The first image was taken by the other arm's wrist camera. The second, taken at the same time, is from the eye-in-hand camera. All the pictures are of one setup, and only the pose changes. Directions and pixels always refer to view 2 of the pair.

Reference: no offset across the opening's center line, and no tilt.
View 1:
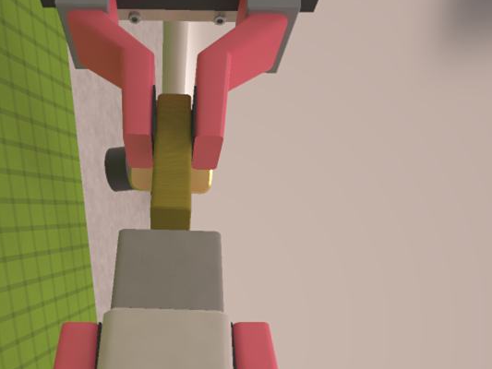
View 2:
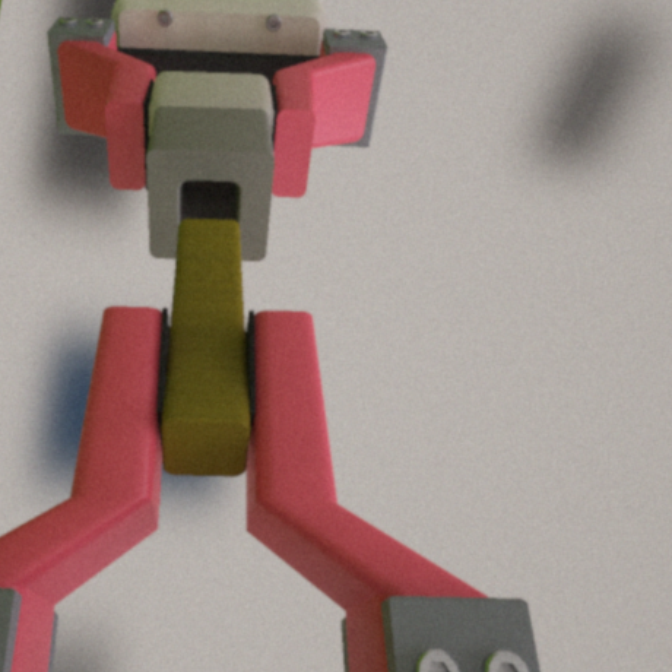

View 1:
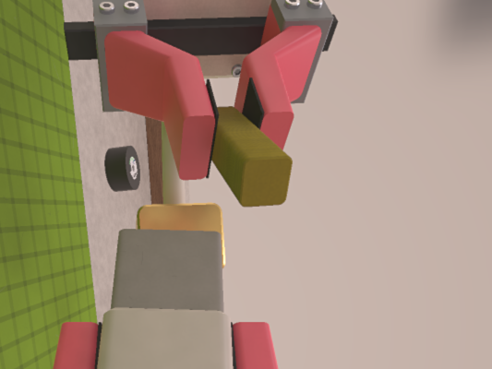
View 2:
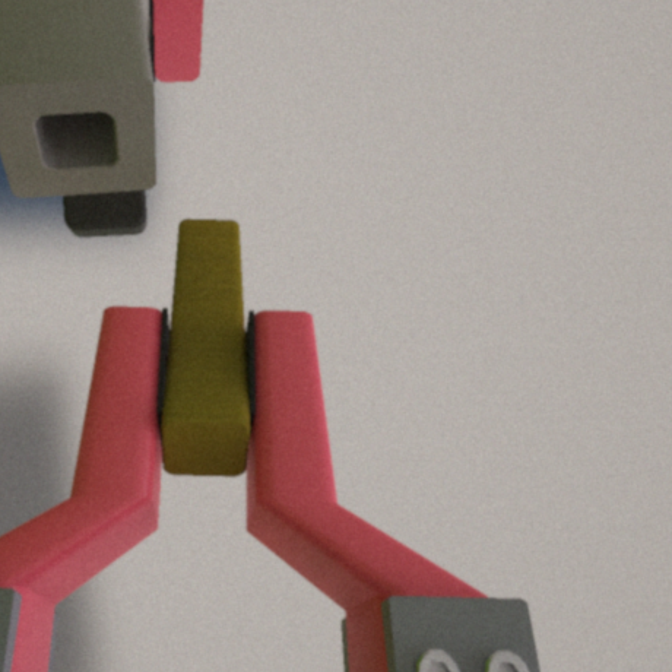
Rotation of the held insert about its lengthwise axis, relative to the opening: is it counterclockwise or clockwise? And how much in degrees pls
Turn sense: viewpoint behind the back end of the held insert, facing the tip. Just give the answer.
0°

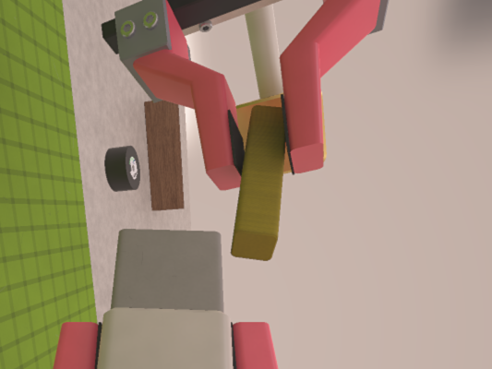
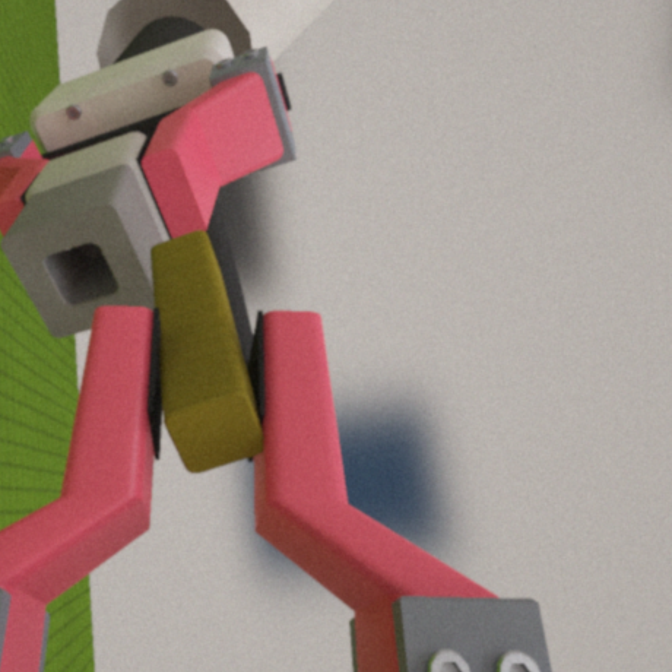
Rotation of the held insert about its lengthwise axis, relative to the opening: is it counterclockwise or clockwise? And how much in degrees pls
2° clockwise

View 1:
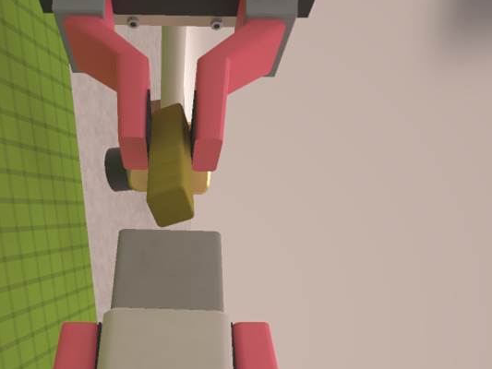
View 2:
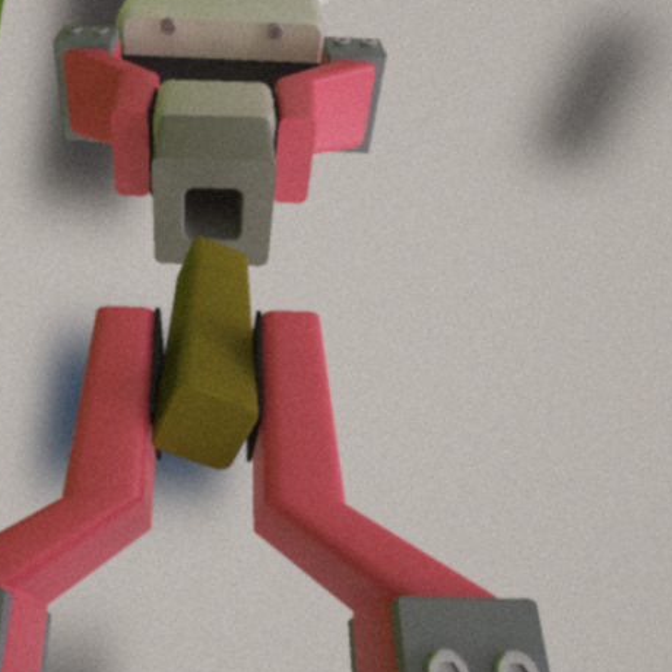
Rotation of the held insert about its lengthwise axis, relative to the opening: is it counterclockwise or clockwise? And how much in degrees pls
21° clockwise

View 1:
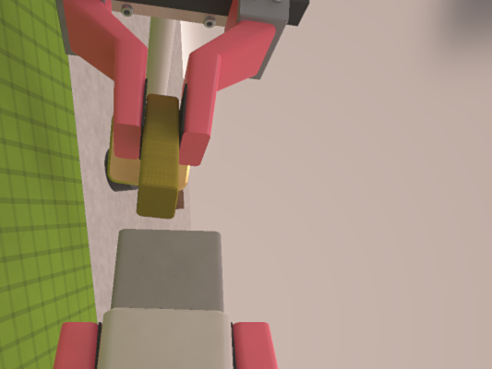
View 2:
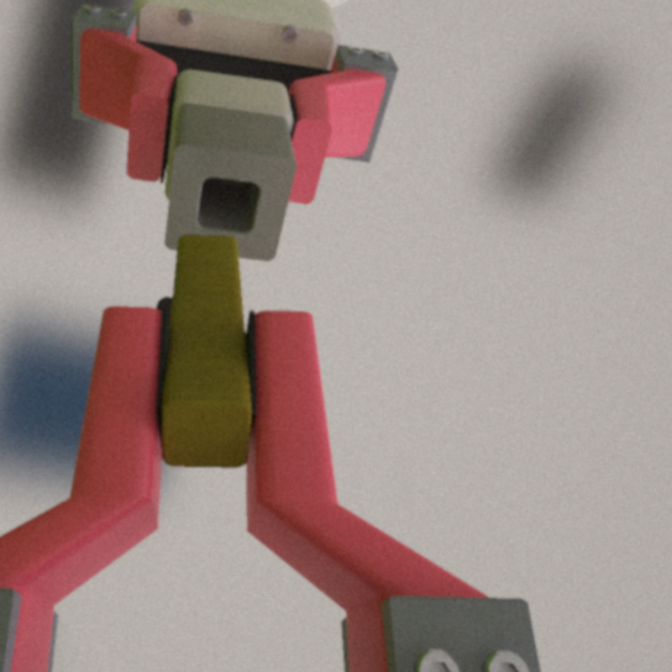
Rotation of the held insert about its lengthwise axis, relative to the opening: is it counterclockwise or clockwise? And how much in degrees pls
6° counterclockwise
